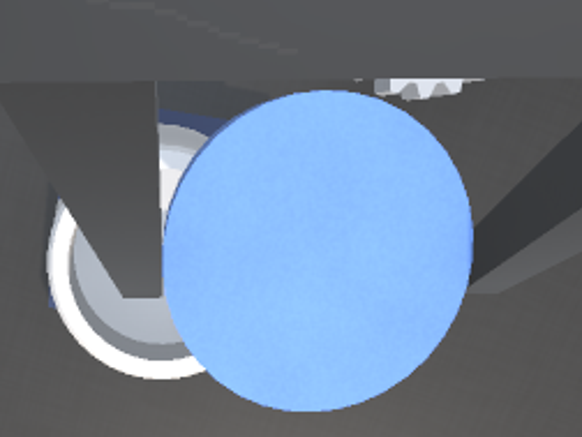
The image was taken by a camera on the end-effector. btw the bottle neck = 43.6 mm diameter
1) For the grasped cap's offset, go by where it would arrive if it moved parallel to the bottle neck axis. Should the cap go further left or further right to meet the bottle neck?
left
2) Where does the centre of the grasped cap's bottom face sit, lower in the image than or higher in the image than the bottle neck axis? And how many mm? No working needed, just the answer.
5.4 mm higher
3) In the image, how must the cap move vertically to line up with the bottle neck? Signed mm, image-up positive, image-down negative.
-5.4 mm
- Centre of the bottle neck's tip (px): x=161, y=268
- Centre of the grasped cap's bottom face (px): x=304, y=250
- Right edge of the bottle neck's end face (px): x=270, y=268
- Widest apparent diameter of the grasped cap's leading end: 299 px
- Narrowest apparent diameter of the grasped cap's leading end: 277 px
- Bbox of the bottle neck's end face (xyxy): [51, 150, 270, 375]
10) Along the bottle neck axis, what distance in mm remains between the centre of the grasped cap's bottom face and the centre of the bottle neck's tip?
Unclear from nearly end-on: about 4 to 23 mm. A side view would help.
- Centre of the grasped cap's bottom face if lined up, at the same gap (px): x=162, y=283
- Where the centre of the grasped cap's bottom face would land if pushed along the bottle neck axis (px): x=290, y=238
